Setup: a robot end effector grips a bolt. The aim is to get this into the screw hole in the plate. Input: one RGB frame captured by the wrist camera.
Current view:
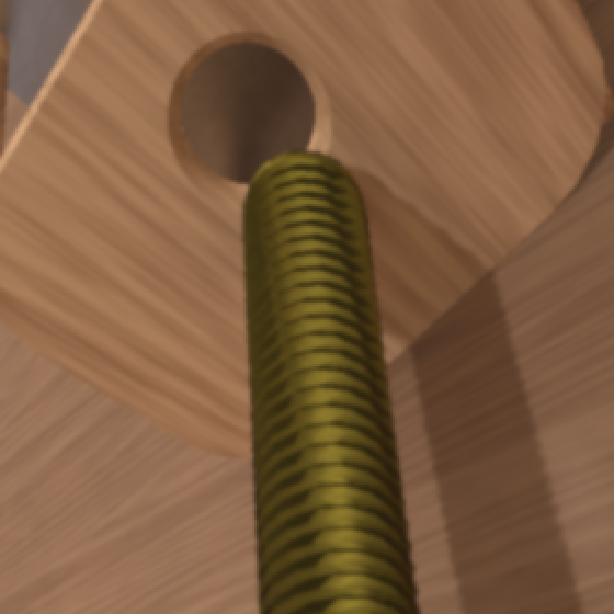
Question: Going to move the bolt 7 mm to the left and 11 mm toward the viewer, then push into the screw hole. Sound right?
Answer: Yes. It's already straight, so go ahead.
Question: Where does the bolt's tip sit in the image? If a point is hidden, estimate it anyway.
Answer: (304, 214)
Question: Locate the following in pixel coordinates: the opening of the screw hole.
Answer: (250, 128)
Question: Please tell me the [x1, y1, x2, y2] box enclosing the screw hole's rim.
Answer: [181, 49, 318, 198]
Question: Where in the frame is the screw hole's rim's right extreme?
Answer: (318, 119)
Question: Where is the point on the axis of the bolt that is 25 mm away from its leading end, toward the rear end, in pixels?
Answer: (313, 317)
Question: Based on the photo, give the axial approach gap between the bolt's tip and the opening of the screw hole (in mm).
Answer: 3 mm
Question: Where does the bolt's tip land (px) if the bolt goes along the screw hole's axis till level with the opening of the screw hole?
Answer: (302, 201)
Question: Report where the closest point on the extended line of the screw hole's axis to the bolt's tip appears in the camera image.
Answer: (251, 141)
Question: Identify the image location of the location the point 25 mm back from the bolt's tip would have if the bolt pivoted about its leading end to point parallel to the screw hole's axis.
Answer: (319, 321)
